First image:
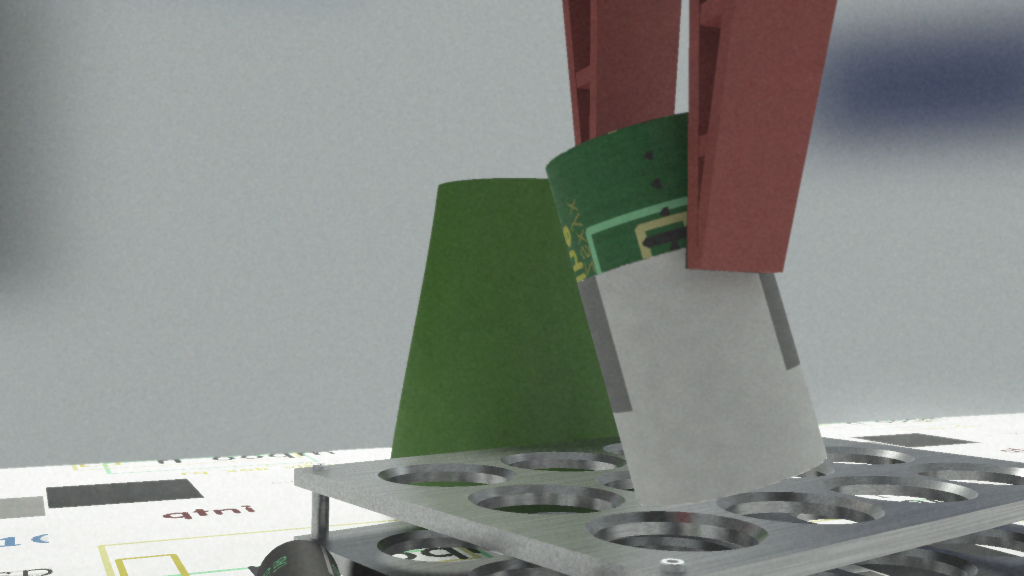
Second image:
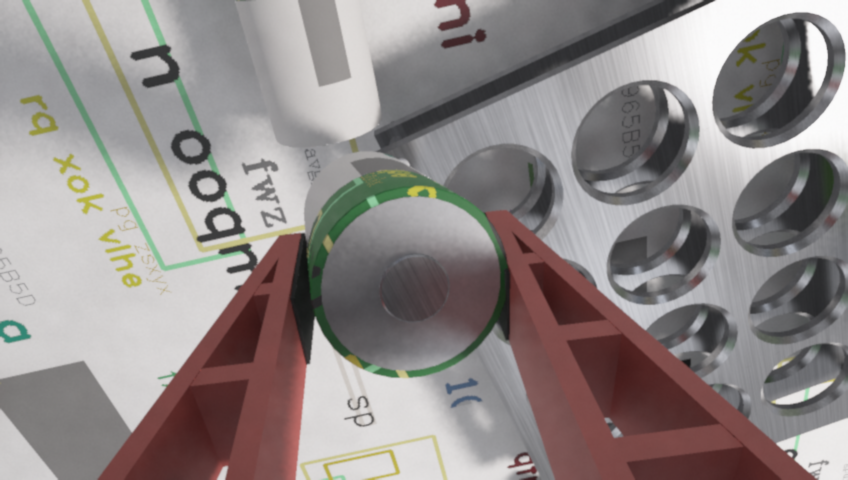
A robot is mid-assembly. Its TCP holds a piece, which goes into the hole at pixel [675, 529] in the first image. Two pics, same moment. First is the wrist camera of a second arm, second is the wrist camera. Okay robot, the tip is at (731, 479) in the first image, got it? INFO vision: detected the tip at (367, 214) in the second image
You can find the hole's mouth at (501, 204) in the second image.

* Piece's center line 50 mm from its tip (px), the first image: (652, 201)
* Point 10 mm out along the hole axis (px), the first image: (675, 482)
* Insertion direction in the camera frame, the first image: [-0.01, 1.00, -0.01]
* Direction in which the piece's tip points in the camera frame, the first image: [0.26, 0.96, -0.07]
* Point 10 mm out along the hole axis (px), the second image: (508, 219)
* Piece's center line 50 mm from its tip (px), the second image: (401, 267)
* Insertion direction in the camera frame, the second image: [-0.09, -0.49, 0.86]
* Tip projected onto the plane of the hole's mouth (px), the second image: (366, 187)

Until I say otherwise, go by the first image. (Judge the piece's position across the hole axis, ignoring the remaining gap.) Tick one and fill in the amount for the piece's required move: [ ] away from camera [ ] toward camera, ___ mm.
Away from camera, 39.5 mm

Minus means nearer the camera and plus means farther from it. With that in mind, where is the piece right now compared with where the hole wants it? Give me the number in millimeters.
-39.5 mm

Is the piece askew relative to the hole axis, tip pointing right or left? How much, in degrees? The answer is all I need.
Right, 16 degrees

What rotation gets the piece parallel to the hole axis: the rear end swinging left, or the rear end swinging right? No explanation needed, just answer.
Right

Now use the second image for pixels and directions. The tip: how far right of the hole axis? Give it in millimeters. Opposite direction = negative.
-37.0

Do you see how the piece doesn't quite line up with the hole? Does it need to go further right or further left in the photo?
It needs to go further right.
